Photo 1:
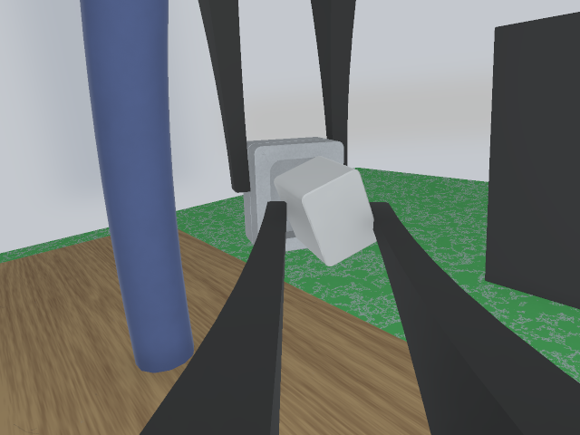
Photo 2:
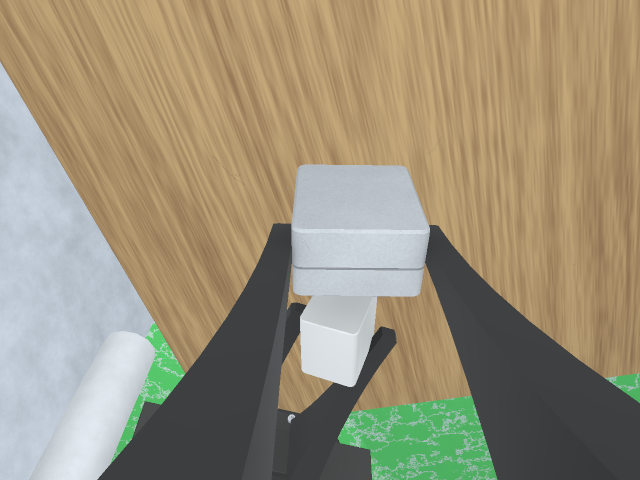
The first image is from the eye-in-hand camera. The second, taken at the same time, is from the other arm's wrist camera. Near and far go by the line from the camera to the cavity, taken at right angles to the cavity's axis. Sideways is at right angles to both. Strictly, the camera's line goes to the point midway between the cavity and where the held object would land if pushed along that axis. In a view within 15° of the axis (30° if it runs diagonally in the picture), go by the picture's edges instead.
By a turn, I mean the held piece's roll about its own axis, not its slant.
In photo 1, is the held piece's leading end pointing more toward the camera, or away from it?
away

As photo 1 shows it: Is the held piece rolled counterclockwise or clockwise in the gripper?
counterclockwise

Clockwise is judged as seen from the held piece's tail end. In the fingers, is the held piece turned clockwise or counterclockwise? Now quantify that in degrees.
22° counterclockwise
